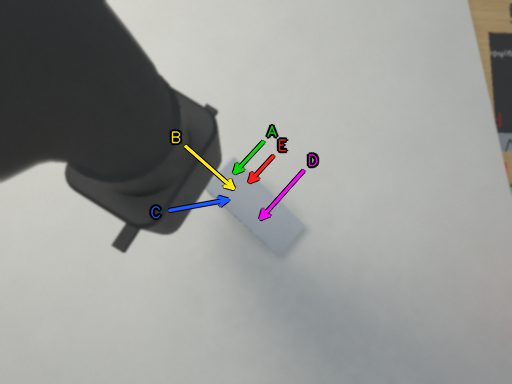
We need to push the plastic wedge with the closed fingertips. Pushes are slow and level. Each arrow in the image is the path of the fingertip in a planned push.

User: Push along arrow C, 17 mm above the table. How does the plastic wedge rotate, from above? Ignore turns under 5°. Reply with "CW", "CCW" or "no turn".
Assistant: CW
